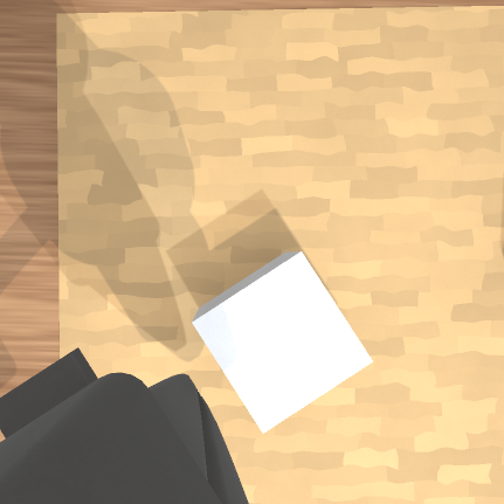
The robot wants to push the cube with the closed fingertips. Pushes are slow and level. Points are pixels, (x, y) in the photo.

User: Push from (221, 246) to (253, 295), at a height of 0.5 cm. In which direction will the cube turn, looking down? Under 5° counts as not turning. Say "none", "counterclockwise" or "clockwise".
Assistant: none
